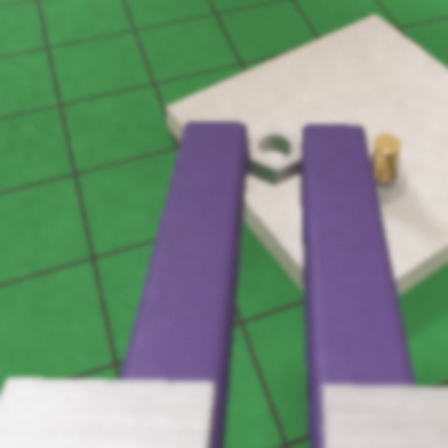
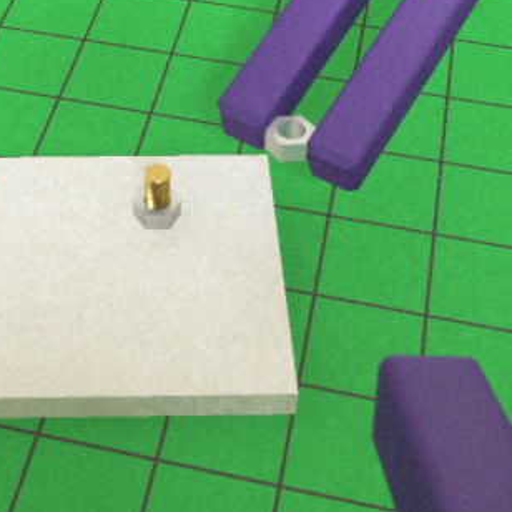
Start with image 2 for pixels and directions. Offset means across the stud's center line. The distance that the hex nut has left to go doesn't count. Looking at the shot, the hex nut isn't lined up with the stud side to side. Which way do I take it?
Left
